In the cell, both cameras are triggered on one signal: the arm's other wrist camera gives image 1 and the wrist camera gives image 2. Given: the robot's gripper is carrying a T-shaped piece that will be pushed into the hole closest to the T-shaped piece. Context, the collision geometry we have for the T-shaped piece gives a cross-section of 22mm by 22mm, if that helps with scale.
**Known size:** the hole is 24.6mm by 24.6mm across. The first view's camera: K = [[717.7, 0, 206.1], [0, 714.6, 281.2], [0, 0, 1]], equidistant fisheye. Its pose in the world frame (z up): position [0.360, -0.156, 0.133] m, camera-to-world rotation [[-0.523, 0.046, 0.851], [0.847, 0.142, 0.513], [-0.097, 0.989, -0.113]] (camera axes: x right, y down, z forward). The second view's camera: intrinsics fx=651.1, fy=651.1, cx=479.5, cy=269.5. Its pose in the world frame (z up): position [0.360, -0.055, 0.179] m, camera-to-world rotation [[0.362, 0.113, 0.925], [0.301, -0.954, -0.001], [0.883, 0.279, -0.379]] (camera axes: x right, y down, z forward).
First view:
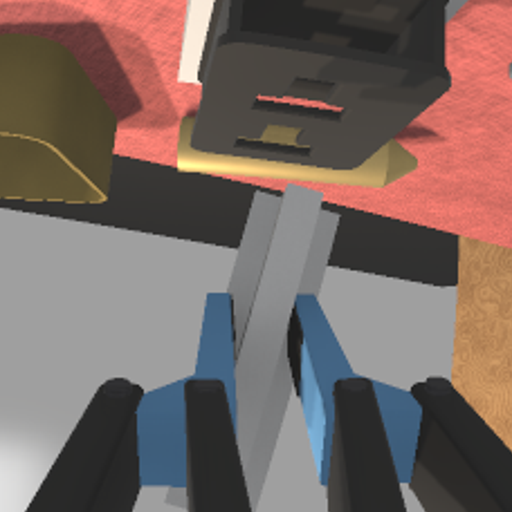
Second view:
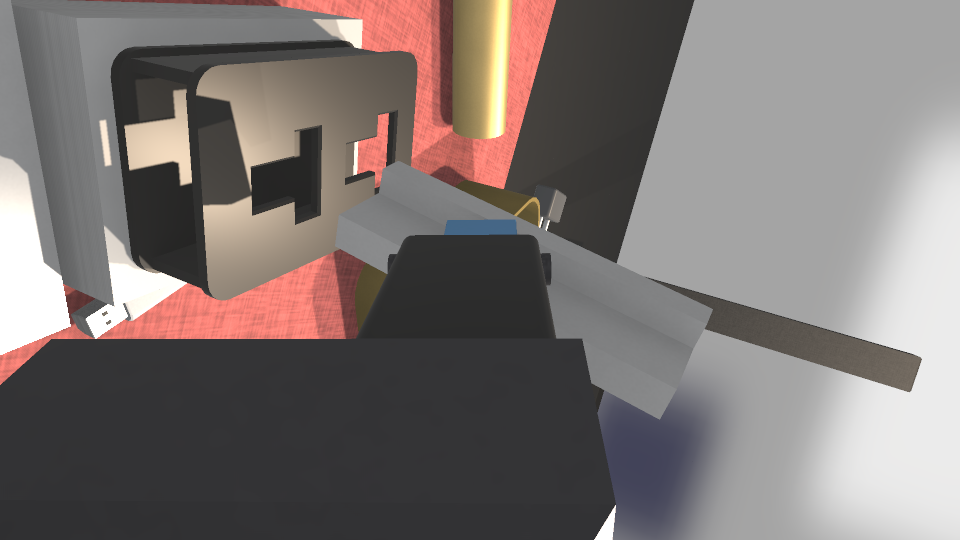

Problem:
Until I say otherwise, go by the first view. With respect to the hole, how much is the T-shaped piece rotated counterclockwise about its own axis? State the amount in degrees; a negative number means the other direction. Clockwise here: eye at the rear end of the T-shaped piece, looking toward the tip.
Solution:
6

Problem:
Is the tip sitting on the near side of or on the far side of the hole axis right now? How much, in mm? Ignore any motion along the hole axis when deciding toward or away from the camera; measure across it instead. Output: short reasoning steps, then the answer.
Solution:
The first view: tip at (300, 198), hole at (307, 99)
The second view: tip at (365, 214), hole at (288, 180)
Let g be the gap along the axis, d the offset away from the first view's camera, and s the offset to the right in the first view
s ≈ 0.0 mm
In the first view it looks 24.4 mm out along the axis: 0.93 g + 0.37 d = 24.4
In the second view it looks 2.4 mm across the axis (down is positive): -0.58 d - 0.82 s = 2.4
Solving: g = 27.9 mm, d = -4.1 mm
=> 4.1 mm to the near side

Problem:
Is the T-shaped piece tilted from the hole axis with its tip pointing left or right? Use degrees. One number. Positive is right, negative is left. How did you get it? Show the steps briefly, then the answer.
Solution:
Tip at (300, 198)
50 mm back along its center line: (244, 397)
If it were straight, that would be at (282, 404)
The difference has a component of 39.0 px left
At about 4.23 px/mm, that's 39.0 / 4.23 = 9.2 mm
Its rear end leans asin(9.2 / 50) = 11° that way, so its tip points right
=> 11
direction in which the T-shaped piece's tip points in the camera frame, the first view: [0.28, -0.95, 0.11]
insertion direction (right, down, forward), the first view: [0.10, -0.99, 0.11]
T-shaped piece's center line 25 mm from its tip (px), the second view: (453, 258)
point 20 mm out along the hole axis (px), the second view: (350, 198)
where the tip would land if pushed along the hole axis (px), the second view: (277, 187)
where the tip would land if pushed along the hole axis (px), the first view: (307, 93)
